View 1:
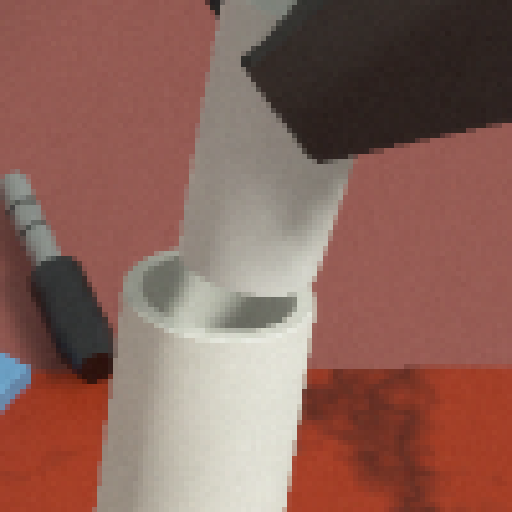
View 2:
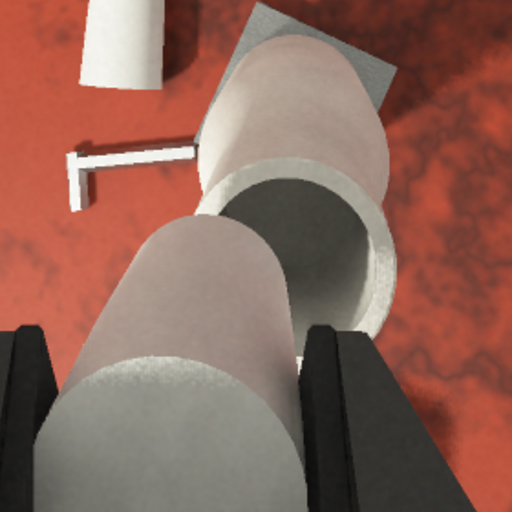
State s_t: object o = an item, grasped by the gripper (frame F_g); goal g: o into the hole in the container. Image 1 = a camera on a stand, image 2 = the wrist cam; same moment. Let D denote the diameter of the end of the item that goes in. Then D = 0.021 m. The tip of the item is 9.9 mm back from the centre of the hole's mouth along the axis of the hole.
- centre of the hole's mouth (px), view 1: (219, 292)
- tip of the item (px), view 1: (246, 261)
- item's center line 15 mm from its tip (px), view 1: (271, 161)
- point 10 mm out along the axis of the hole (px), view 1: (228, 227)
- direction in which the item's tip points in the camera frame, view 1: [-0.13, 0.81, 0.57]
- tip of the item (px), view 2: (206, 294)
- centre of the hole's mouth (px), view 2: (289, 266)
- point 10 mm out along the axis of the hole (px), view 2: (288, 291)
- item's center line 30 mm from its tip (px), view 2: (178, 435)
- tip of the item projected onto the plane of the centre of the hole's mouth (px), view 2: (213, 270)
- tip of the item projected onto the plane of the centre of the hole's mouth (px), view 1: (237, 326)

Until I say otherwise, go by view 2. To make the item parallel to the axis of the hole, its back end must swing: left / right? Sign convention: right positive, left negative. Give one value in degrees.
-1.1

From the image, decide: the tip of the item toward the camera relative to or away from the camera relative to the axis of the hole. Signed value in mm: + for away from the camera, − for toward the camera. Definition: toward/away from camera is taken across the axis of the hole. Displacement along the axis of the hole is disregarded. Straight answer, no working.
+2

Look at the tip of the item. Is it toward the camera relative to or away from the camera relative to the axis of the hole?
away

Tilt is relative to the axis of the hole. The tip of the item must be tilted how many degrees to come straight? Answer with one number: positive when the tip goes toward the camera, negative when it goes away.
-5.4°

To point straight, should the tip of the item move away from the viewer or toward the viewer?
away

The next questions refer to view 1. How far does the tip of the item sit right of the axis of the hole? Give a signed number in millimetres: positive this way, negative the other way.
+3

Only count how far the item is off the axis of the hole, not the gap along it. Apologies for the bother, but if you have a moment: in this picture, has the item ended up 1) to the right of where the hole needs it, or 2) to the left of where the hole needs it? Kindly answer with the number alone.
1
